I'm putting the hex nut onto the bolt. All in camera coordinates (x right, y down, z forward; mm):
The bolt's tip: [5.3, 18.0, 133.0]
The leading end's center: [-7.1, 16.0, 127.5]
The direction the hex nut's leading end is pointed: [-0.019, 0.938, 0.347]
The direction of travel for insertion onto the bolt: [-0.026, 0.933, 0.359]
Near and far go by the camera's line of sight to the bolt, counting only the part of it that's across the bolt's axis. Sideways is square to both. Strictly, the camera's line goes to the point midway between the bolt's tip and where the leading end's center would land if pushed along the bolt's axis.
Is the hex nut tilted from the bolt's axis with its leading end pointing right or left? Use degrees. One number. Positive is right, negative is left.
0
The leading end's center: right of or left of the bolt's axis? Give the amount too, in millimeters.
Left, 12 mm
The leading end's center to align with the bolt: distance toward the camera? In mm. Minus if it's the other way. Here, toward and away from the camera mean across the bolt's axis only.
-4
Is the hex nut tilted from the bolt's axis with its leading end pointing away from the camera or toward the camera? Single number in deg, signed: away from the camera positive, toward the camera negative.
-1
